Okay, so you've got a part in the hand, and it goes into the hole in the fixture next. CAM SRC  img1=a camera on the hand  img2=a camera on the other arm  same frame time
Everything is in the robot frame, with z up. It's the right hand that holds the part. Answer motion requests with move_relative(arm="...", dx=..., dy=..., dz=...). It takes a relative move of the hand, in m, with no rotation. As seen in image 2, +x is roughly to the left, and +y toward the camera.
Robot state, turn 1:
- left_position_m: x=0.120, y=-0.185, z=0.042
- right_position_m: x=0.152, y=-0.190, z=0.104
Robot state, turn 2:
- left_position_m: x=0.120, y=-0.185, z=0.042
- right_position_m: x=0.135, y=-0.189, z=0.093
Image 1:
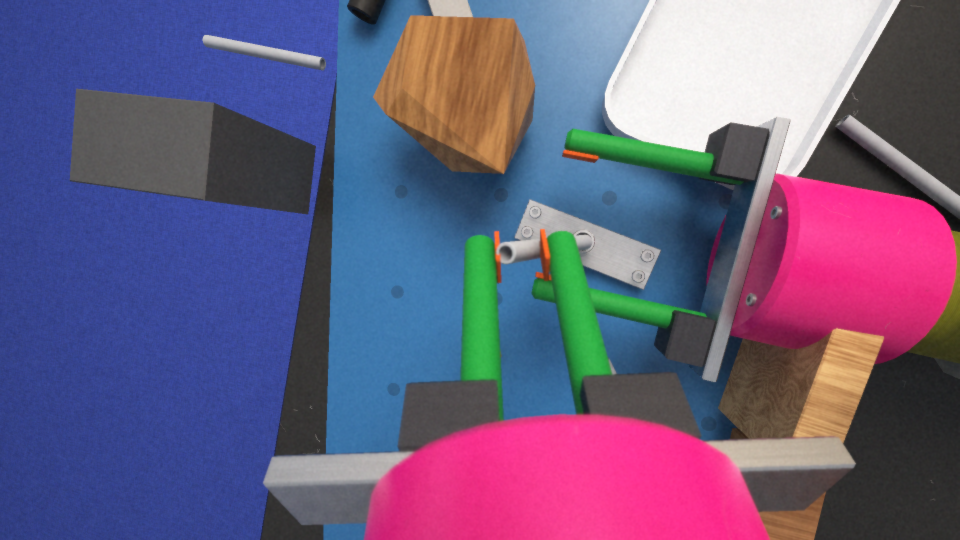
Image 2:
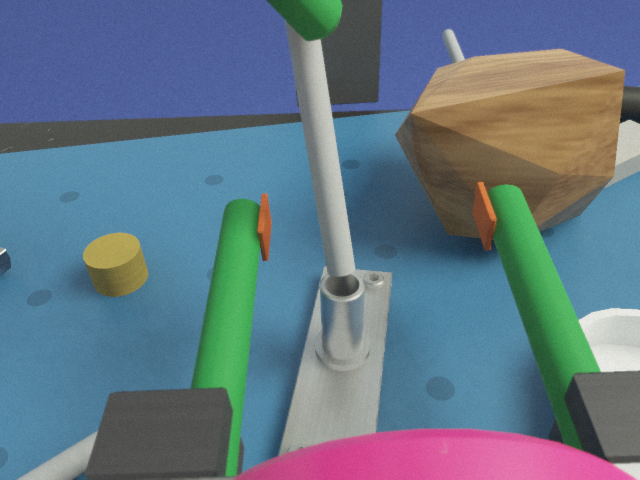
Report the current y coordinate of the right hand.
-0.189 m
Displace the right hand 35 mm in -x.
move_relative(arm="right", dx=-0.035, dy=0.000, dz=0.000)
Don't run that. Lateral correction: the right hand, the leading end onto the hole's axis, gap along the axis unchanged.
move_relative(arm="right", dx=0.000, dy=-0.001, dz=0.000)
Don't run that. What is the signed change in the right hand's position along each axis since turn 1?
x=-0.017, y=0.001, z=-0.011
